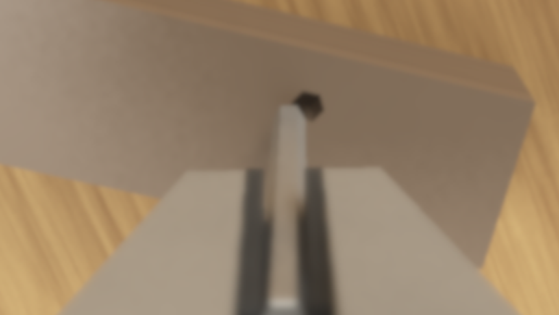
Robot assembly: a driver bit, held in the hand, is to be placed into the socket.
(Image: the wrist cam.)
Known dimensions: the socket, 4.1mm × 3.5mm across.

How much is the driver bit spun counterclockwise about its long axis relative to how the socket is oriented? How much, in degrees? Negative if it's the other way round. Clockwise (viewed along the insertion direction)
+15

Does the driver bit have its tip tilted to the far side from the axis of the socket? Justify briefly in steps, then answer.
Tip at (289, 118)
30 mm back along its center line: (286, 225)
If it were straight, that would be at (292, 262)
The difference has a component of 35.9 px to the near side
At about 10.46 px/mm, that's 35.9 / 10.46 = 3.4 mm
Its tail end leans asin(3.4 / 30) = 7° that way, so its tip points to the far side
Answer: Yes

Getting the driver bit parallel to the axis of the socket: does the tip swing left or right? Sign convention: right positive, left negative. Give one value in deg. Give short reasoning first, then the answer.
Tip at (289, 118)
30 mm back along its center line: (286, 225)
If it were straight, that would be at (292, 262)
The difference has a component of 5.0 px left
At about 11.52 px/mm, that's 5.0 / 11.52 = 0.4 mm
Its tail end leans asin(0.4 / 30) = 1° that way, so its tip points right
Answer: -1

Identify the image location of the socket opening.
(307, 106)

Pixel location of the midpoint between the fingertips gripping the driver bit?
(284, 209)

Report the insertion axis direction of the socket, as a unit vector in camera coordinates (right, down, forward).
[-0.04, -0.21, 0.98]

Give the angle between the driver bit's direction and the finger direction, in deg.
7°

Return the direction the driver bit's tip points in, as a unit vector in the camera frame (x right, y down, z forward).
[-0.02, -0.09, 1.00]

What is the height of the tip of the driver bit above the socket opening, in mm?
1.9 mm

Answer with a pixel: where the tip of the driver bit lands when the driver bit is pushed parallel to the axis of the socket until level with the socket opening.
(288, 111)

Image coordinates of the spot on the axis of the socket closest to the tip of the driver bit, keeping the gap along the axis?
(308, 113)
